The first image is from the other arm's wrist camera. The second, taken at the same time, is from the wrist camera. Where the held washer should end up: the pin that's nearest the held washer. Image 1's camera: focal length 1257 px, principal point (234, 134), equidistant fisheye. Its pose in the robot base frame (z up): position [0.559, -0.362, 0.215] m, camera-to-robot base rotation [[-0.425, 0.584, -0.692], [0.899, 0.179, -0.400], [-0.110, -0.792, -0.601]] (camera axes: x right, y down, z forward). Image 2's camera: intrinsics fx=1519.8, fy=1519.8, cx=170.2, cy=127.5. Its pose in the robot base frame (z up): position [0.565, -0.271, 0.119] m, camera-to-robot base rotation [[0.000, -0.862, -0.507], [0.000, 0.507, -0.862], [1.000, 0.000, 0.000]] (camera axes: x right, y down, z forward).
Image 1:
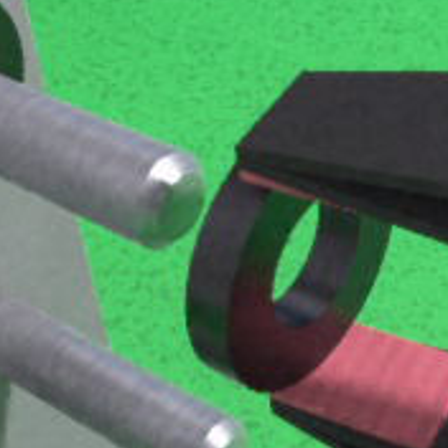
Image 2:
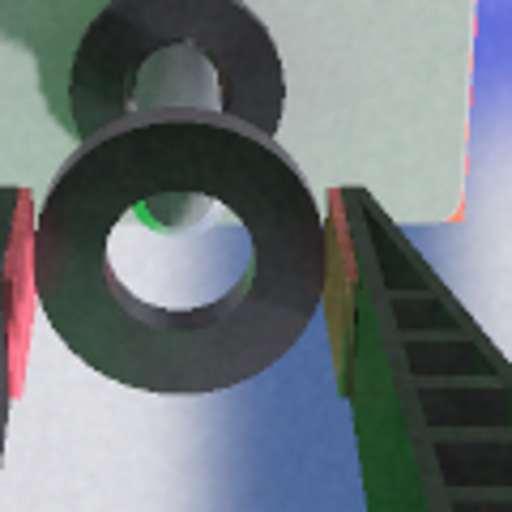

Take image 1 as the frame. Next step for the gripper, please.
It's lined up and straight, so guide it straight on.
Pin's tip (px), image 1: (182, 207)
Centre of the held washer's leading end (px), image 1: (276, 242)
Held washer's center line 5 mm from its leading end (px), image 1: (312, 258)
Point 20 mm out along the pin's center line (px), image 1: (321, 268)
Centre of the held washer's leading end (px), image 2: (179, 242)
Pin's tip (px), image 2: (178, 195)
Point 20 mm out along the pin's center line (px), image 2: (179, 259)
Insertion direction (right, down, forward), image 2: [0.00, -0.30, 0.95]
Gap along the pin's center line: 13.2 mm
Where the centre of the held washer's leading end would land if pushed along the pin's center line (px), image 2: (178, 201)
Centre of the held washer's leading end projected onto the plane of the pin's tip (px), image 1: (186, 203)
